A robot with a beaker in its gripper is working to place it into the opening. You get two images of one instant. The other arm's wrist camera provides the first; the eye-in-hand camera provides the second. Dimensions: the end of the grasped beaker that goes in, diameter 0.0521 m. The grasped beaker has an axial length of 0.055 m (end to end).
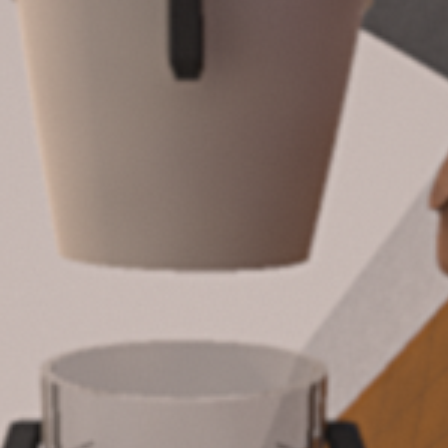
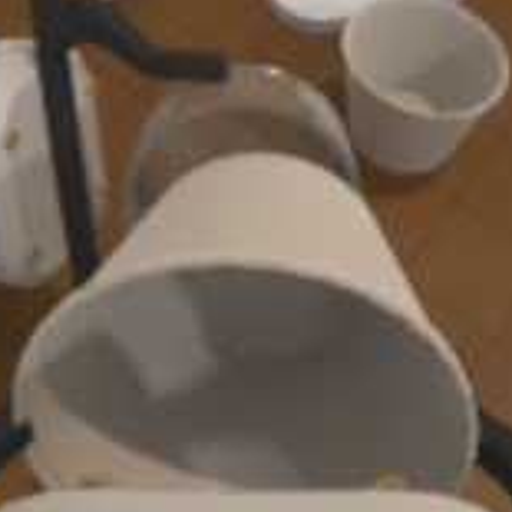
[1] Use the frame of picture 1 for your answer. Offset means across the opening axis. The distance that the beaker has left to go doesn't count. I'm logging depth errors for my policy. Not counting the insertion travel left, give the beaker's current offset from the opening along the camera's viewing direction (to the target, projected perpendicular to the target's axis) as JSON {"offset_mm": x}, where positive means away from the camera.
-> {"offset_mm": 4}
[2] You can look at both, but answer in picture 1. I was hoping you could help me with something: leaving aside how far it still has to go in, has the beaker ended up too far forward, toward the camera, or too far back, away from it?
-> back
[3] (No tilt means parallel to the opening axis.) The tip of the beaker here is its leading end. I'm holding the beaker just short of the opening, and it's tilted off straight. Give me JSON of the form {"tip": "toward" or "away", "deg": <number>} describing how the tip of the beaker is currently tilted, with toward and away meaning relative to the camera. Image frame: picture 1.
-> {"tip": "away", "deg": 5}
